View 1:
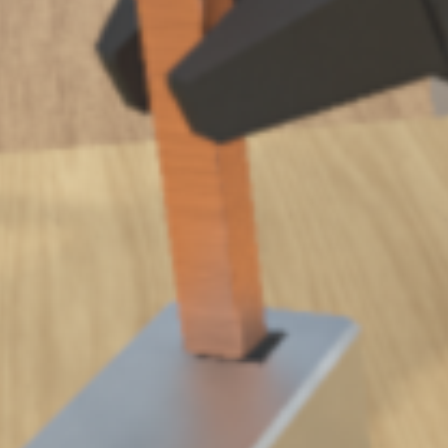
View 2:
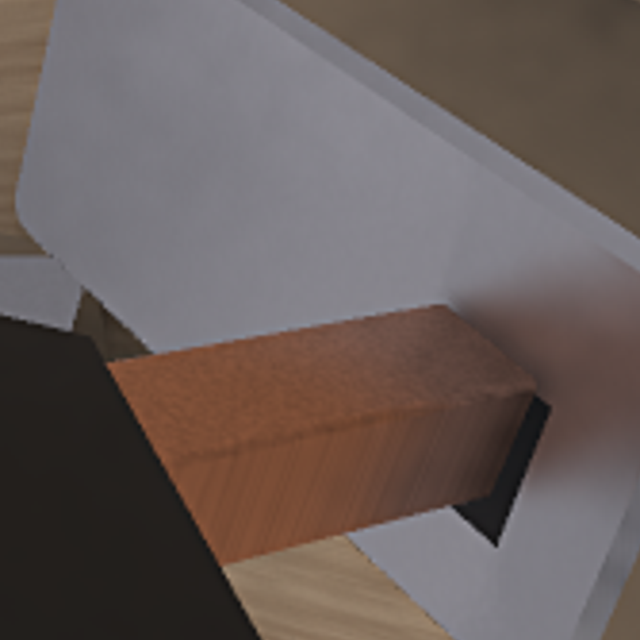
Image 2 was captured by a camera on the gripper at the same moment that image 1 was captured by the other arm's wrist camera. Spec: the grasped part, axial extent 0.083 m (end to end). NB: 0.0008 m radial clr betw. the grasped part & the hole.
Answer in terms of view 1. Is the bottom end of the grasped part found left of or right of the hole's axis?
Left
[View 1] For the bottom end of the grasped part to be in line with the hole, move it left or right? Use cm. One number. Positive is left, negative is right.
-0.23
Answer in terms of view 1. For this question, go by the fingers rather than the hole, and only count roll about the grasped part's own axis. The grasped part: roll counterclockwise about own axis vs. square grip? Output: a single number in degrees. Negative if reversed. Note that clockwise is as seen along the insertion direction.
29
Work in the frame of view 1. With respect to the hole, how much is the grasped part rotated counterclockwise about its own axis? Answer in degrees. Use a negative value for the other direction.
-2
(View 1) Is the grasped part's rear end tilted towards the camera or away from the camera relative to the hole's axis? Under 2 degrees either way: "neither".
neither
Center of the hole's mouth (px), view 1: [241, 344]
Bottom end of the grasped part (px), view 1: [226, 342]
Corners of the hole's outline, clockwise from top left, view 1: [220, 325], [289, 332], [262, 364], [191, 356]
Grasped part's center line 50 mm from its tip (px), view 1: [187, 21]
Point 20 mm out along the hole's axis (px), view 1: [226, 224]
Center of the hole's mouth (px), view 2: [465, 430]
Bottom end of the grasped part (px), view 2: [462, 399]
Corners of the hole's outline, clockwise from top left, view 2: [434, 315], [552, 407], [496, 547], [387, 451]
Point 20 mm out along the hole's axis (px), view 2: [241, 479]
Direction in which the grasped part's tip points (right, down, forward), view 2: [0.83, -0.12, 0.54]
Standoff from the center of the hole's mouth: 0.04 cm
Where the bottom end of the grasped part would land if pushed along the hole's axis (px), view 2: [467, 398]
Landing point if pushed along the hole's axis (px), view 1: [226, 344]
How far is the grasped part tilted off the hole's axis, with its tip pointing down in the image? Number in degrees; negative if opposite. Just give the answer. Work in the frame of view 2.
-1
